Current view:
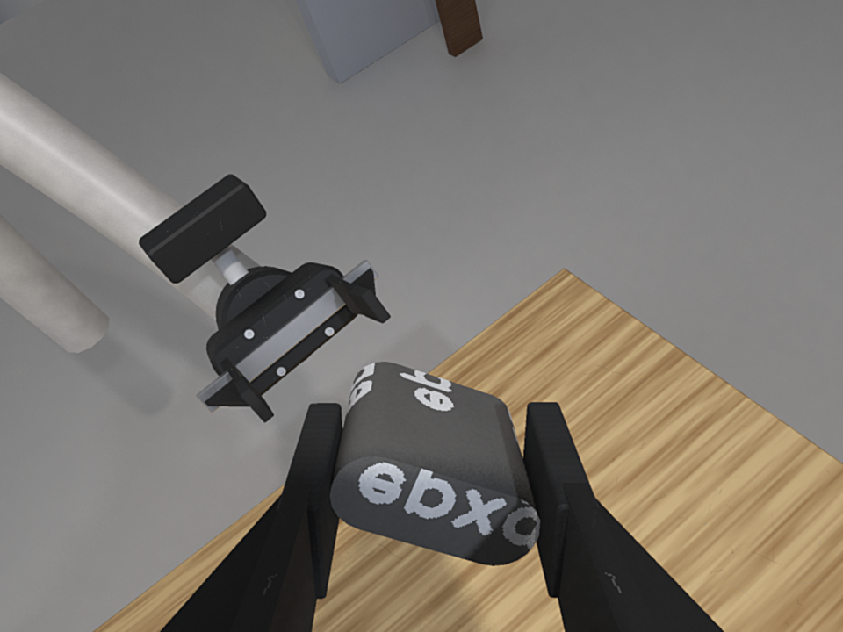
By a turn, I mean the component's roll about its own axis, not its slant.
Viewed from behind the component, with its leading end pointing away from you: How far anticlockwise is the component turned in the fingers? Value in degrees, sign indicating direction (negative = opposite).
-20.6

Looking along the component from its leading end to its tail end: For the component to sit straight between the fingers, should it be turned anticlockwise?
no

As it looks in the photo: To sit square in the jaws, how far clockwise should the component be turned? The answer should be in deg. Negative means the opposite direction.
-20.6
